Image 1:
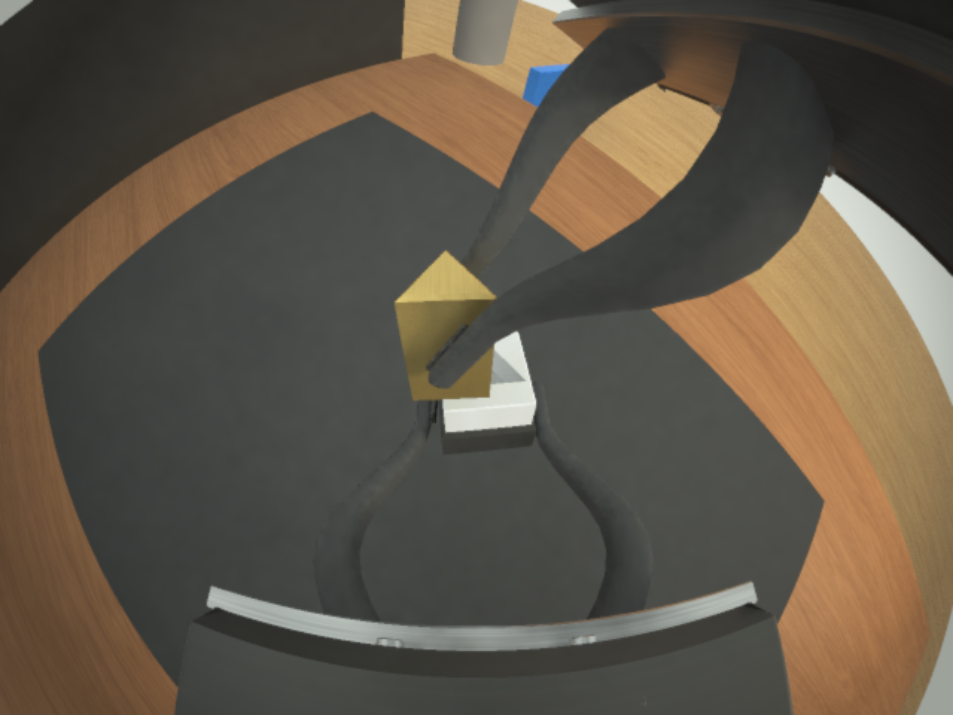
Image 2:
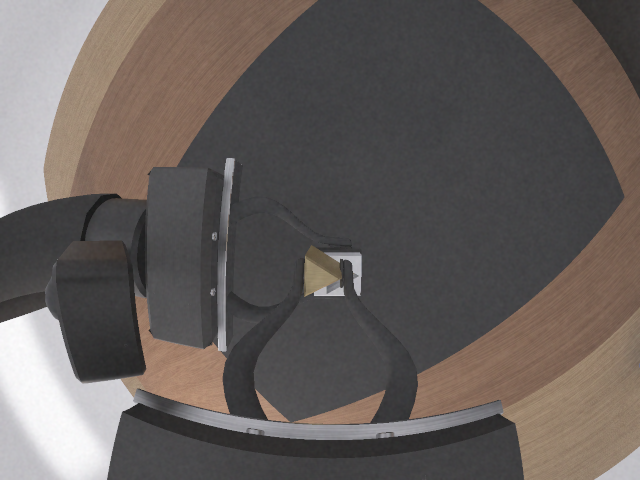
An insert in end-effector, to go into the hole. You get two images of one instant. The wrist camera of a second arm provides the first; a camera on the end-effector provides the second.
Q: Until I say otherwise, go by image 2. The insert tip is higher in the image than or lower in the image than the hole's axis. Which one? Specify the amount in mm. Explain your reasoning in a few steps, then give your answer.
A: Tip at (320, 261), hole at (337, 276)
Gap along the axis ≈ 6.3 mm
Pushed straight in, it lands at (321, 259)
Its miss has a component of 16.4 px toward the top of the picture
Scale that way ≈ 1.63 px/mm
Offset = 16.4 / 1.63 = 10.1 mm
Final answer: higher, 10.1 mm
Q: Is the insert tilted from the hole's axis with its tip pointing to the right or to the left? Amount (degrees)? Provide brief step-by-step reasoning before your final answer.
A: Tip at (320, 261)
30 mm back along its center line: (317, 275)
If it were straight, that would be at (319, 274)
The difference has a component of 1.7 px to the left
At about 2.22 px/mm, that's 1.7 / 2.22 = 0.8 mm
Its rear end leans asin(0.8 / 30) = 2° that way, so its tip points to the right
Final answer: right, 2°
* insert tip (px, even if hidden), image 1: (450, 383)
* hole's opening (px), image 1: (484, 366)
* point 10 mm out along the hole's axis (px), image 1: (485, 342)
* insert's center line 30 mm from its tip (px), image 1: (446, 294)
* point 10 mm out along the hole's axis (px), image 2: (338, 280)
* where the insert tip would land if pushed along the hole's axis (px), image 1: (451, 397)
